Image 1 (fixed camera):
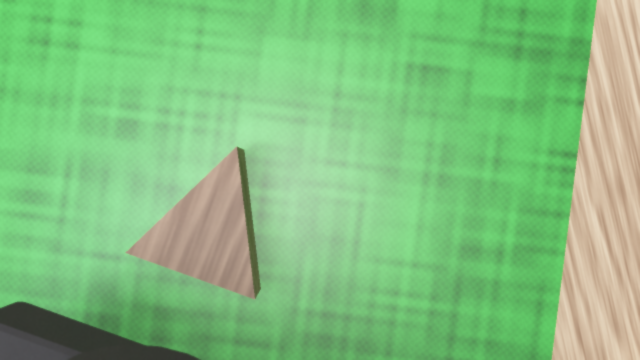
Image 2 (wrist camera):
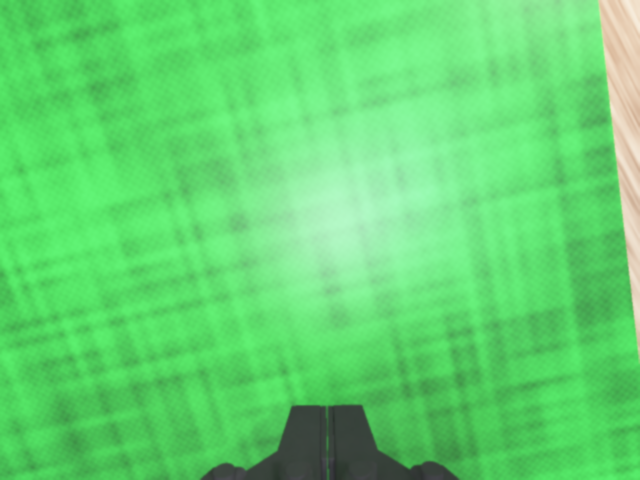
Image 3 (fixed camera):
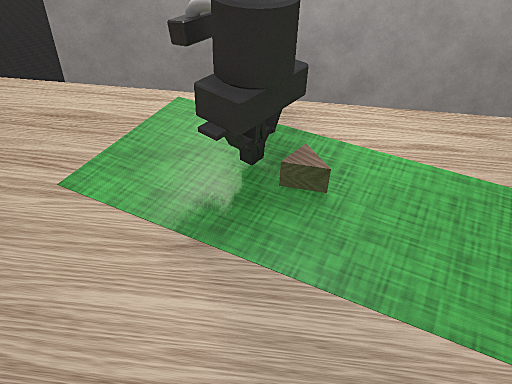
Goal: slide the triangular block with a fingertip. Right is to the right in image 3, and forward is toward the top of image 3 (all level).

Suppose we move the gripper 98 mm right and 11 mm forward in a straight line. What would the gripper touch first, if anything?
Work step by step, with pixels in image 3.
Path of the gripper's tip: (251, 158) to (341, 154)
Height above the table: 9 mm to 9 mm
After 51 mm, a finger hits the triangular block at (304, 159).
Answer: The triangular block
